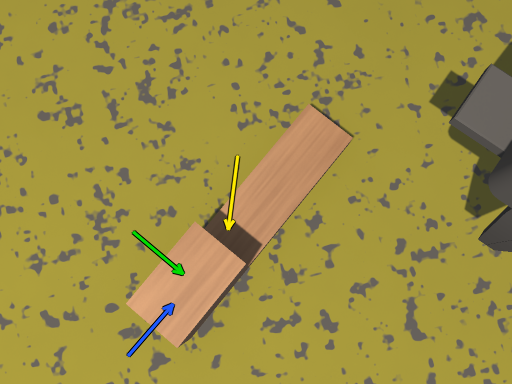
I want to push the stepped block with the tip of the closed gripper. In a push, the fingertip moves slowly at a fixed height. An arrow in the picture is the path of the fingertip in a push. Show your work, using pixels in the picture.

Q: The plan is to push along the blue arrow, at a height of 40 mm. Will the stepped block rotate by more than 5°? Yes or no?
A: Center of mass: (221, 251)
Path: (128, 355) to (172, 305)
Looking along the push, its line passes 1 mm right of the center of mass.
That leaves almost no lever to turn it.
Answer: No
